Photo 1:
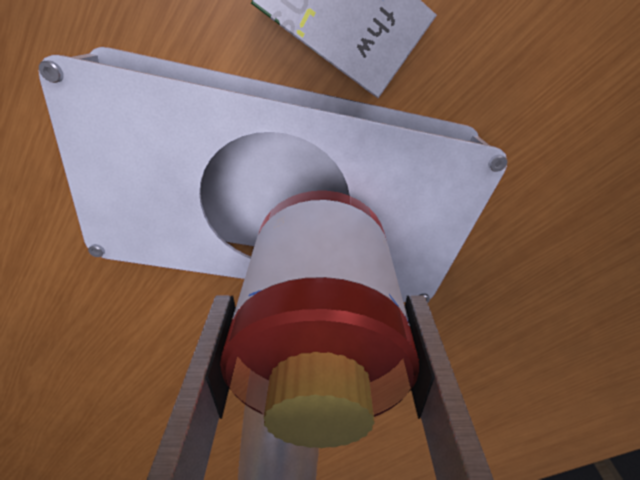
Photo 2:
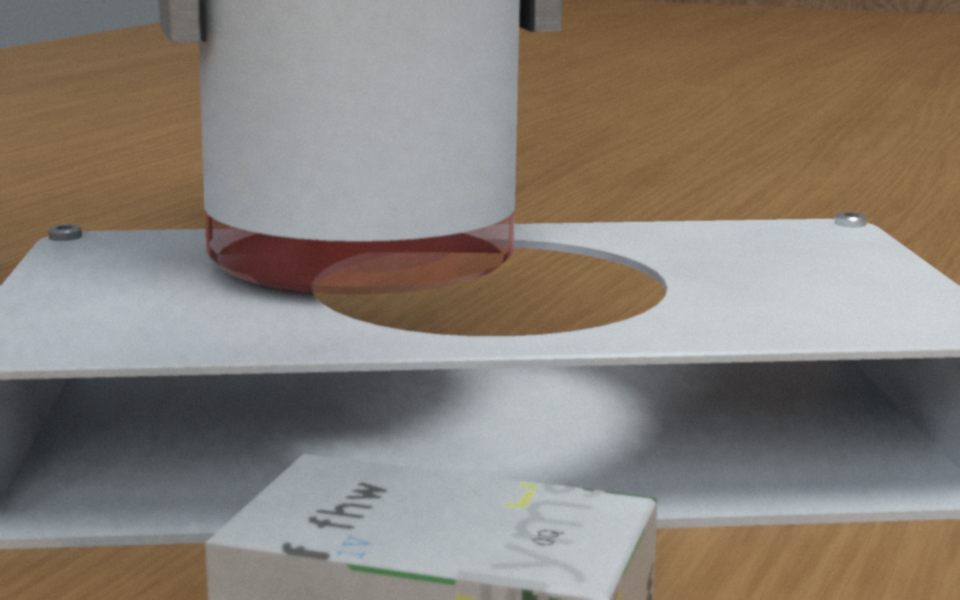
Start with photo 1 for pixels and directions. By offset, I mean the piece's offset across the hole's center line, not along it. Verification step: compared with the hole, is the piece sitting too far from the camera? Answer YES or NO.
YES
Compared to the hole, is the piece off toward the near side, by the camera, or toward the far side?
Toward the far side, 17.4 mm.
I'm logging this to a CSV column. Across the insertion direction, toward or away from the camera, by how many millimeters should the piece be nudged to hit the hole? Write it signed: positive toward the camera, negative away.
17.4
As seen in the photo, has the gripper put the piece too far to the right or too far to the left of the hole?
It has put it too far to the right.
